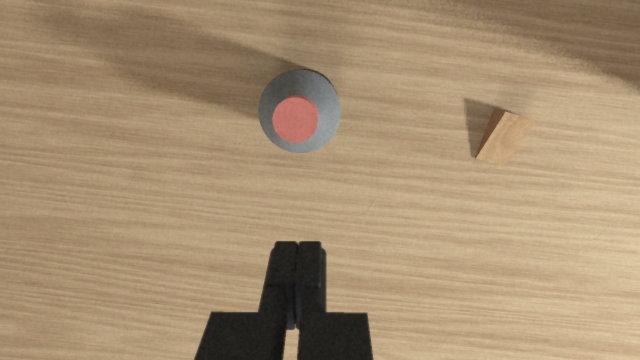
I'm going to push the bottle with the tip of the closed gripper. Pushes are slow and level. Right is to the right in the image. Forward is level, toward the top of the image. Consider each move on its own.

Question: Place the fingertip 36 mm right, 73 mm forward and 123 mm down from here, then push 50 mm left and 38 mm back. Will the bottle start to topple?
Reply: Yes.

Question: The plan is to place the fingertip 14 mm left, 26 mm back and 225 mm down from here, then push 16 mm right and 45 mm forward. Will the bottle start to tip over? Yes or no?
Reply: No

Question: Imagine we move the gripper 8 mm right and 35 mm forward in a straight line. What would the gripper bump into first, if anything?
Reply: Nothing
